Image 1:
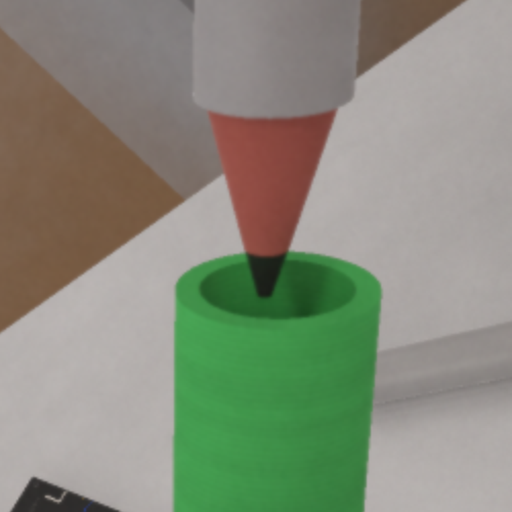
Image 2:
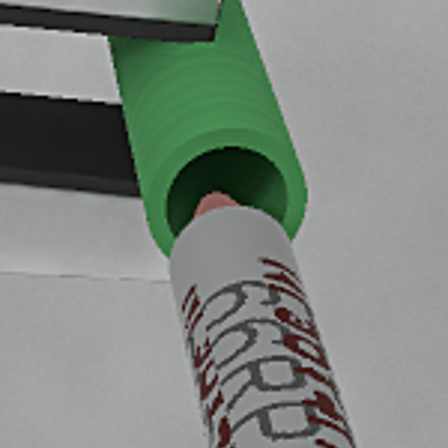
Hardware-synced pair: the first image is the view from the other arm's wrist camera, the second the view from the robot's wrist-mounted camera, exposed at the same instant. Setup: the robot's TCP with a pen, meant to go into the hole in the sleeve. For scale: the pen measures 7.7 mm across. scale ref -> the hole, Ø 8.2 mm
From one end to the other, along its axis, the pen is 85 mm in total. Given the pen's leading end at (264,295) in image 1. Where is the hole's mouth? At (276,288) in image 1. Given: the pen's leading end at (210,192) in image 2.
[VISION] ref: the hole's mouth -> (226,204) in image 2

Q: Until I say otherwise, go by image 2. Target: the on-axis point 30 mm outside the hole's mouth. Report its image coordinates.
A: (291,430)

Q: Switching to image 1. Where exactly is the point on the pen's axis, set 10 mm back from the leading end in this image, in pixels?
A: (272,106)

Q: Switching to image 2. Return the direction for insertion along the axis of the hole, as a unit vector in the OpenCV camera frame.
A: [0.00, -0.59, 0.81]

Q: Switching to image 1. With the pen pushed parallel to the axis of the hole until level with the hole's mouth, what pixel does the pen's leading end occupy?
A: (264,297)

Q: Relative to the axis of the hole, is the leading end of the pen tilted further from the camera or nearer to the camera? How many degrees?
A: 0°

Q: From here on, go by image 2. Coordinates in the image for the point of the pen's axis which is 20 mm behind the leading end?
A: (249,333)

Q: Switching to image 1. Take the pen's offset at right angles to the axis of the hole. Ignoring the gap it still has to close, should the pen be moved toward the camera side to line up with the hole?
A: No

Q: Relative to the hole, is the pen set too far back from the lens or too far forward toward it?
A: Too far forward toward the lens, 1.3 mm.

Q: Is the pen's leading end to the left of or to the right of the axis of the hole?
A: left

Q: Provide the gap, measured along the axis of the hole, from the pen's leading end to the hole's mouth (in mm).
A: 0.1

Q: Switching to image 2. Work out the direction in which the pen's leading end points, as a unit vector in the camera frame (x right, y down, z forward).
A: [0.00, -0.59, 0.81]

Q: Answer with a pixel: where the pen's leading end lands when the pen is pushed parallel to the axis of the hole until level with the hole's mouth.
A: (210,191)
